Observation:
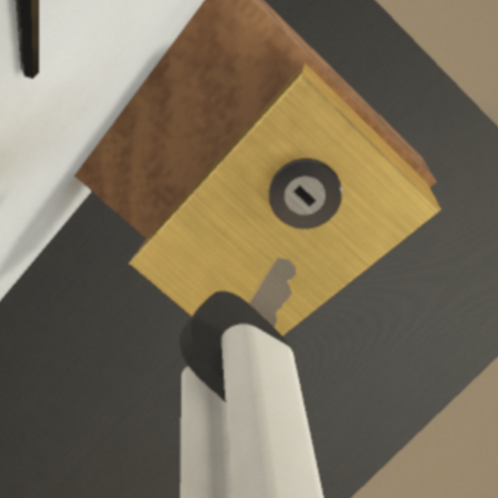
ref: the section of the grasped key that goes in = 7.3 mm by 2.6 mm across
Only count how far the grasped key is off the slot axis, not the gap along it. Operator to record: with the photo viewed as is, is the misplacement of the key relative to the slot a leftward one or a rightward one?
Leftward
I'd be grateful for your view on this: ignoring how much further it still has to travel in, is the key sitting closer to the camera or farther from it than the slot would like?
closer
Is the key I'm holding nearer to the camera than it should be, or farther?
It's nearer than it should be.
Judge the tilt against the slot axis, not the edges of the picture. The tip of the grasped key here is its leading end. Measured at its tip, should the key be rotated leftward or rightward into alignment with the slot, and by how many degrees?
Leftward, 10.4°
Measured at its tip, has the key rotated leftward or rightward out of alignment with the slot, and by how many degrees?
Rightward, 10.4°
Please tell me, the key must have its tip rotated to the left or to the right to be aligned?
To the left.
